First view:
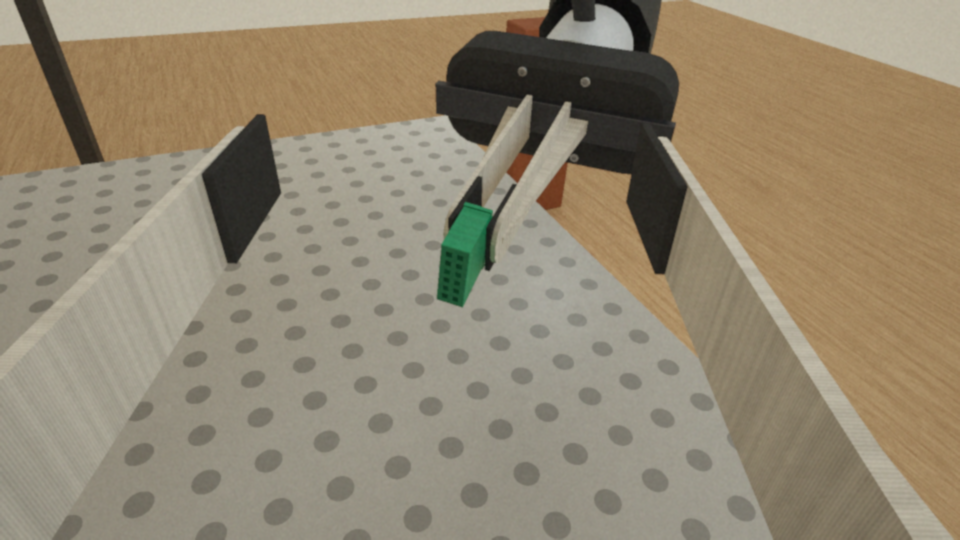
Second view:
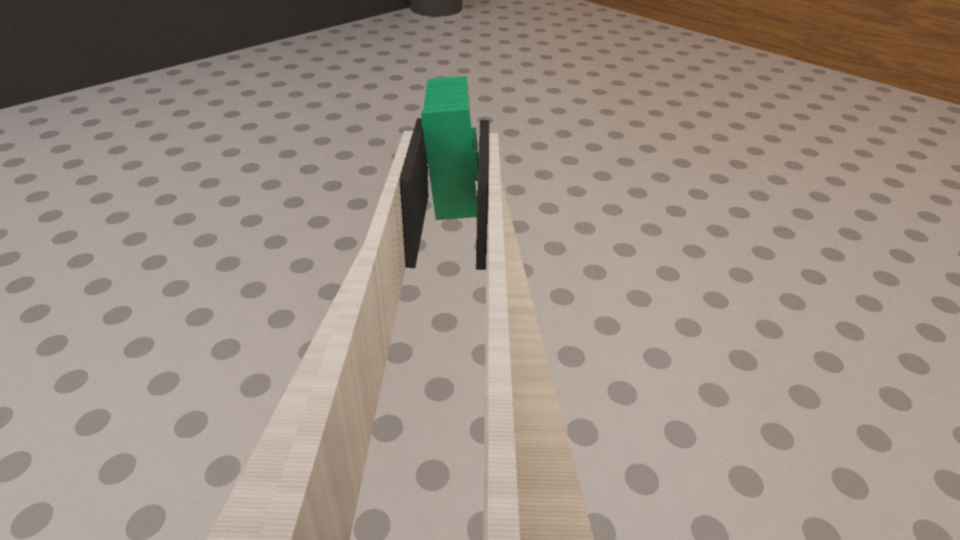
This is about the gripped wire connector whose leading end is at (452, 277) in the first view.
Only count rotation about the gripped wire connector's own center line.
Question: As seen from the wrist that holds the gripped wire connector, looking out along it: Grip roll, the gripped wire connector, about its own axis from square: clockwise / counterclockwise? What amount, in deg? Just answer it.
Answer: 5 degrees counterclockwise
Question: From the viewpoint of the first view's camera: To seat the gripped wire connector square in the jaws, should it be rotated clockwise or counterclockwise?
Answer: counterclockwise
